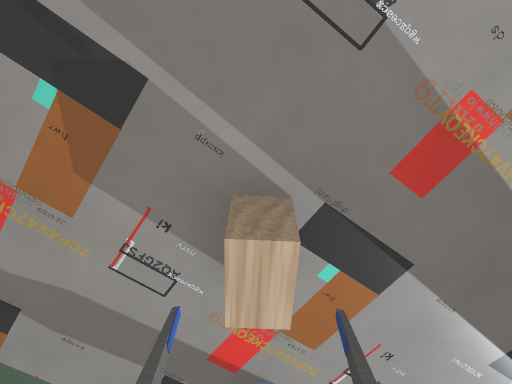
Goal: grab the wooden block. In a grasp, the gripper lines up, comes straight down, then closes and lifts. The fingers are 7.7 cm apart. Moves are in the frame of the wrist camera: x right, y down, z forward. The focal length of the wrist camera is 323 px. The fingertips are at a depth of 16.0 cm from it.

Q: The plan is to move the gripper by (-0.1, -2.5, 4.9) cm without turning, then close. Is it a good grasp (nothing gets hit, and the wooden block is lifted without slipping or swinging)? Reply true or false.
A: true

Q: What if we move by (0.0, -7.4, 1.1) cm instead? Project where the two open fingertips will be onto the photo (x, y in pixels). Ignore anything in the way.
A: (185, 163) and (331, 165)
